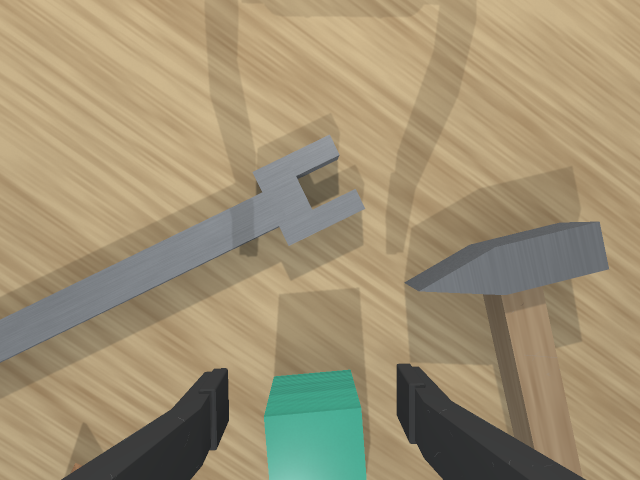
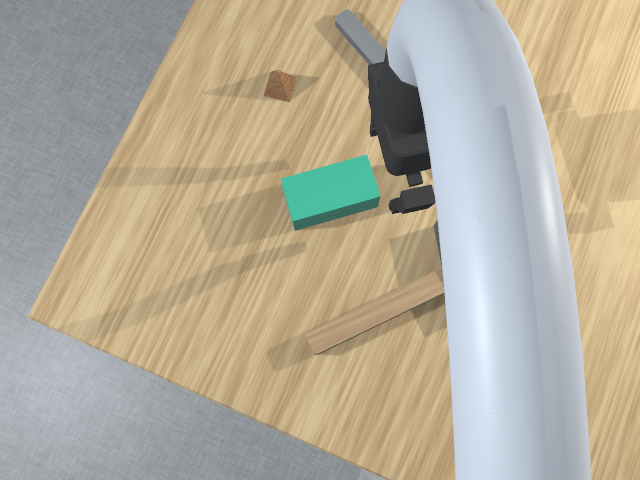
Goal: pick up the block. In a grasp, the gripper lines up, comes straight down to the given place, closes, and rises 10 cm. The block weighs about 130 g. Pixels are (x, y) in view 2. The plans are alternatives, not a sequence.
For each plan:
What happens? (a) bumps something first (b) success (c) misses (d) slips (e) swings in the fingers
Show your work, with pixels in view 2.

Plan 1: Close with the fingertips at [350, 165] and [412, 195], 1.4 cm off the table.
Way in: a finger hits the block at [341, 163].
Answer: a

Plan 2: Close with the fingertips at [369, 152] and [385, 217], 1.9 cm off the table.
Way in: clear.
The fingers overlap it by 1.9 cm from their tips.
Width at the pads: 4.3 cm
Once gripped, the pads press on it head-on.
Weight: about 130 g
Center of mass: [330, 193], 4.3 cm horizontally from the middle of where it's gripped
The pads can hold that.
Answer: b

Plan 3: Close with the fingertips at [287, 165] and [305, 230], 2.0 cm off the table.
Way in: clear.
The fingers overlap it by 1.8 cm from their tips.
Width at the pads: 4.4 cm
Once gripped, the pads press on it head-on.
Weight: about 130 g
Center of mass: [330, 193], 3.5 cm horizontally from the middle of where it's gripped
The pads can hold that.
Answer: b

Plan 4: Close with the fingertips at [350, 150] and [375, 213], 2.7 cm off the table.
Way in: clear.
The fingers overlap it by 1.2 cm from their tips.
Width at the pads: 4.4 cm
Once gripped, the pads press on it head-on.
Weight: about 130 g
Center of mass: [330, 193], 3.5 cm horizontally from the middle of where it's gripped
The pads can hold that.
Answer: b

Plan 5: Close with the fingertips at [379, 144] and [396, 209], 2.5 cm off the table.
Way in: clear.
Between the pads: nothing. They close 0.4 cm to the side of it.
Answer: c

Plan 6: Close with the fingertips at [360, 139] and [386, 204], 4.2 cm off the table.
Way in: clear.
Between the pads: nothing. They close 0.4 cm short of it.
Answer: c

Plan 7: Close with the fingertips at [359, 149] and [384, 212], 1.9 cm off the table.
Way in: clear.
The fingers overlap it by 1.9 cm from their tips.
Width at the pads: 4.4 cm
Once gripped, the pads press on it head-on.
Weight: about 130 g
Center of mass: [330, 193], 4.1 cm horizontally from the middle of where it's gripped
The pads can hold that.
Answer: b

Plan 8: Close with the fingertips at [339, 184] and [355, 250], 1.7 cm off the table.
Way in: a finger hits the block at [349, 170].
Answer: a
